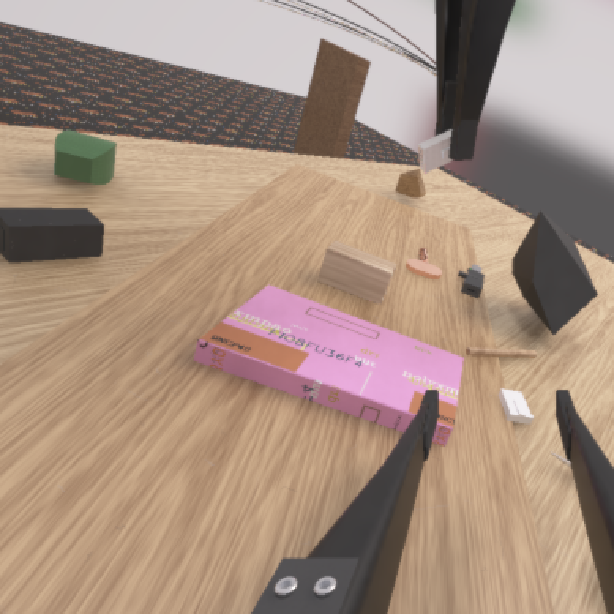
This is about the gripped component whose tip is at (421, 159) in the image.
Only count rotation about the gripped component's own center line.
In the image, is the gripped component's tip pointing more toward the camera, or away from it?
Toward
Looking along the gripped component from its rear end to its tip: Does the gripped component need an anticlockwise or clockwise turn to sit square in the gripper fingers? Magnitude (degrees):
12.7 degrees clockwise
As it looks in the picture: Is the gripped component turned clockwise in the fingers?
Yes
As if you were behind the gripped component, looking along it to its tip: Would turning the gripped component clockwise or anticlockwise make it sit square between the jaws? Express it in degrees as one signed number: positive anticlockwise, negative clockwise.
-12.7
